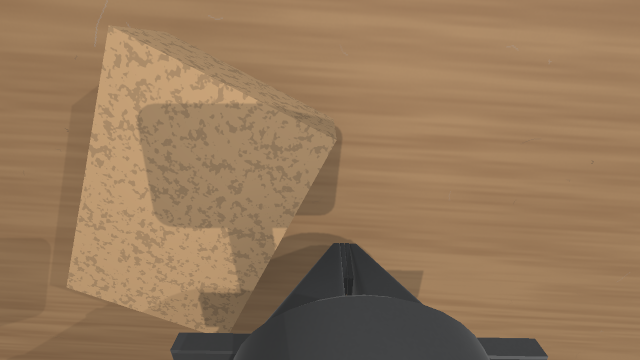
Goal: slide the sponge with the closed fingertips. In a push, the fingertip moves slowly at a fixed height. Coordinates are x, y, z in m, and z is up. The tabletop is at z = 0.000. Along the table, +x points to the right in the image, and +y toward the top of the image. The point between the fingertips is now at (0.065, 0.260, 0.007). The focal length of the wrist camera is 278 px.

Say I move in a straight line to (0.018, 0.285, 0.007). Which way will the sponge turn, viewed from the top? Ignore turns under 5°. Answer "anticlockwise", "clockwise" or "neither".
neither

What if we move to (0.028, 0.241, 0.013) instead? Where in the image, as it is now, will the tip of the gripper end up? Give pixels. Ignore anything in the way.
(262, 293)

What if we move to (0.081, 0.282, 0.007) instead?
(385, 209)

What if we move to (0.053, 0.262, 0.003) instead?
(317, 243)

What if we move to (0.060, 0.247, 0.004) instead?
(333, 271)

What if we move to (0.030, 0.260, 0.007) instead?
(266, 250)
